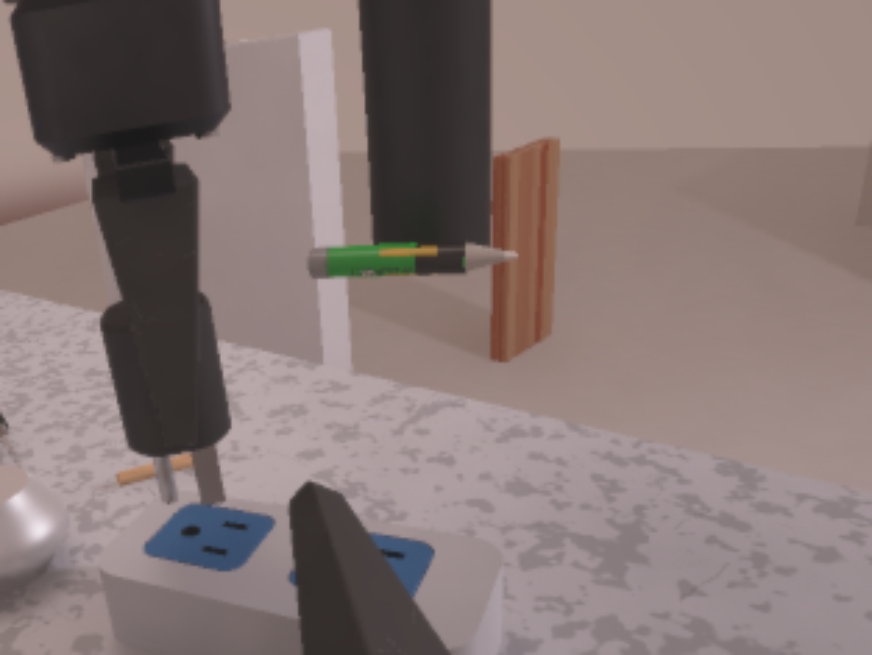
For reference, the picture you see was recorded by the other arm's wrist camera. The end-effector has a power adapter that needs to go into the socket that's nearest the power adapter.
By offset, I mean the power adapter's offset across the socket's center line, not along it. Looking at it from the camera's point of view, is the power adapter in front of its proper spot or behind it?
front

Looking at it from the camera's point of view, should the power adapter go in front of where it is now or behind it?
behind

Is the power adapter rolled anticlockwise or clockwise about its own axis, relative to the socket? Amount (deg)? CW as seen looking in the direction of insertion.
35 deg anticlockwise

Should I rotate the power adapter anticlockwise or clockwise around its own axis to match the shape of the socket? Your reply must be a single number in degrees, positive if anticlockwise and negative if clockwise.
-35

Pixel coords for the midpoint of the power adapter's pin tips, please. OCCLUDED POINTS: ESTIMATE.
(192, 495)

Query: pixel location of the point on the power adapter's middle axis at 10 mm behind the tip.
(185, 462)

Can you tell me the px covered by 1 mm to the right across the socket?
3.6

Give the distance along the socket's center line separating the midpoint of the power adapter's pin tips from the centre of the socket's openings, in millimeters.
15.6

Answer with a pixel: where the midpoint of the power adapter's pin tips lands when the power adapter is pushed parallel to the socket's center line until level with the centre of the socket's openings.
(199, 545)
